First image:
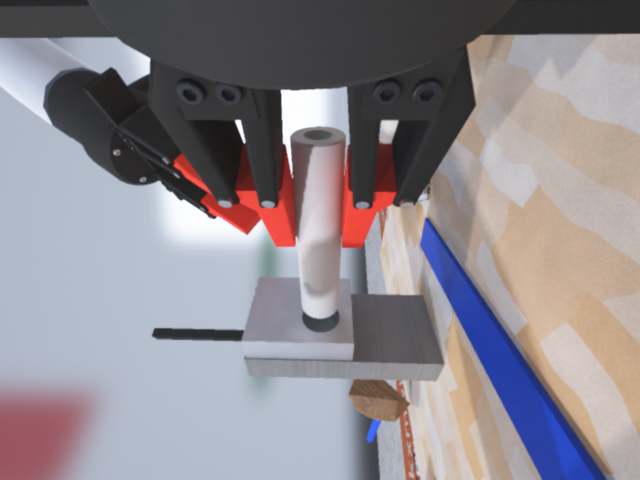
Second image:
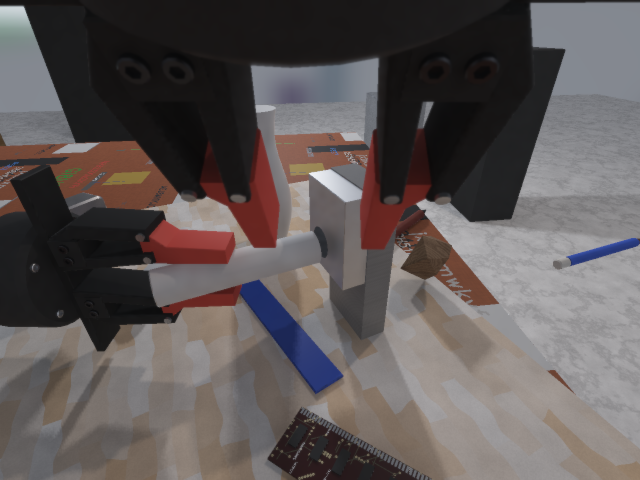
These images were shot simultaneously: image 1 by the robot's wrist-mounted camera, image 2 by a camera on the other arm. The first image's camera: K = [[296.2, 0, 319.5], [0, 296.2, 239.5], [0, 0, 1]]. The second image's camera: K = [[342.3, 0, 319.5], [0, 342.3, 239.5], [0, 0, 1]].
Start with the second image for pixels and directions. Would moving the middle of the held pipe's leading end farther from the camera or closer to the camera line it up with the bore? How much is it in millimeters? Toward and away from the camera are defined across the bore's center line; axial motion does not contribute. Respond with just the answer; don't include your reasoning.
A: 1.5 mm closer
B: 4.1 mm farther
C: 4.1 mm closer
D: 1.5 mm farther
B
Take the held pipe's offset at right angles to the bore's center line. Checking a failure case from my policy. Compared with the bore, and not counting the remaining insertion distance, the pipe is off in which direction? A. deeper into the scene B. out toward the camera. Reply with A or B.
B
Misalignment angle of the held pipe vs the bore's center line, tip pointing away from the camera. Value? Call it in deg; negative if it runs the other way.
0
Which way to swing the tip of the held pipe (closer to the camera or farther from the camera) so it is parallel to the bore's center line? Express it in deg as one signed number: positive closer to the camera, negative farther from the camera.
0
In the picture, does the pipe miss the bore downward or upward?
It misses downward in the picture.
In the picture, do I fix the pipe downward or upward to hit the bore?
Fix it upward in the picture.
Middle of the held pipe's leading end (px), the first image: (320, 303)
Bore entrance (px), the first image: (320, 316)
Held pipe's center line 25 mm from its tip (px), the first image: (319, 274)
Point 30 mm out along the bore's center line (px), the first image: (320, 282)
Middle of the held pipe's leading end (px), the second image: (314, 247)
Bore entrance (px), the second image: (320, 242)
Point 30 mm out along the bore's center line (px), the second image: (280, 252)
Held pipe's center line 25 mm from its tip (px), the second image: (280, 255)
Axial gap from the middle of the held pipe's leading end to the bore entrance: 6.9 mm
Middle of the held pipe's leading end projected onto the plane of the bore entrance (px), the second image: (323, 244)
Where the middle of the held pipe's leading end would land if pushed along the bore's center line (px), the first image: (320, 310)
